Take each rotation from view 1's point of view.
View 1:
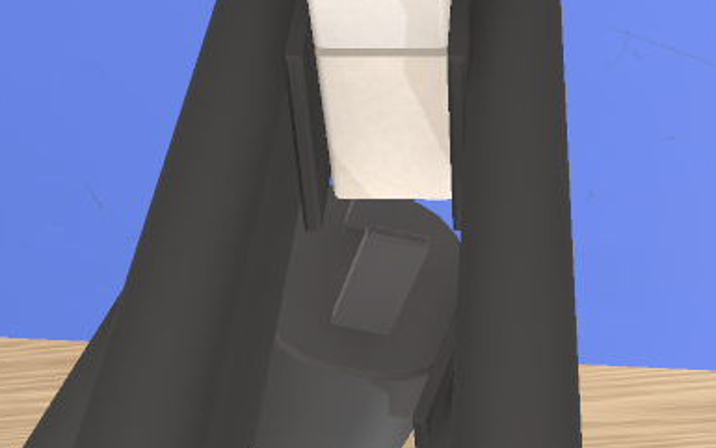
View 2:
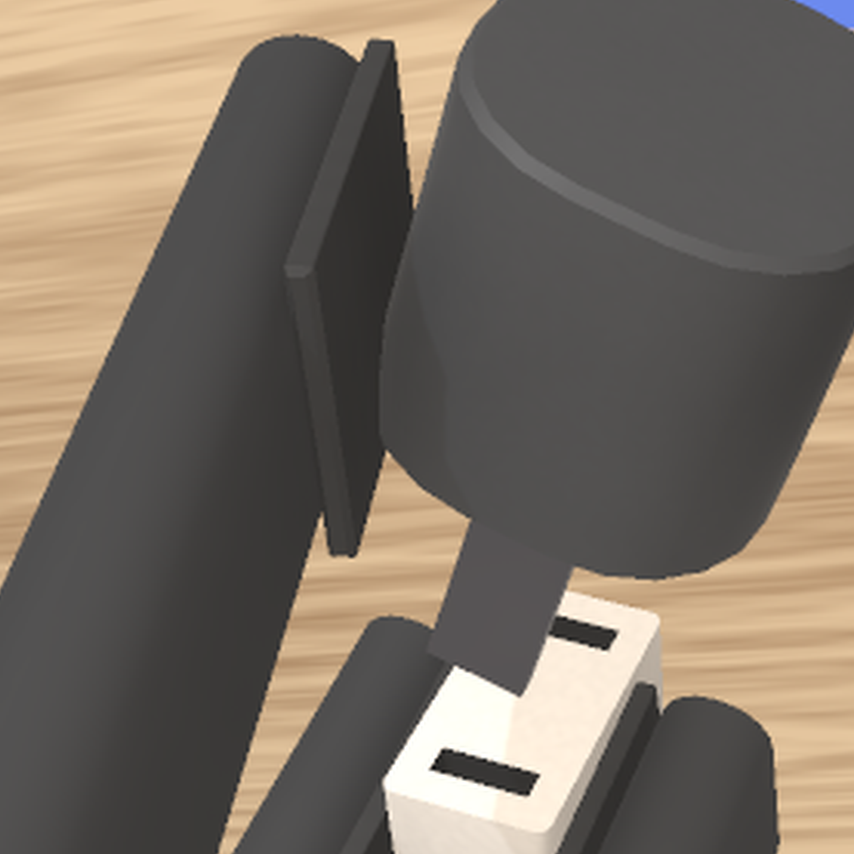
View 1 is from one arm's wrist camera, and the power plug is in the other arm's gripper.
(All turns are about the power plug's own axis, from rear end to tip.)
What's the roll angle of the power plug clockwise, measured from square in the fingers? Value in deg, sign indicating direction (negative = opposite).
-17
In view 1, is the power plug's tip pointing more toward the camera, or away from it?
toward
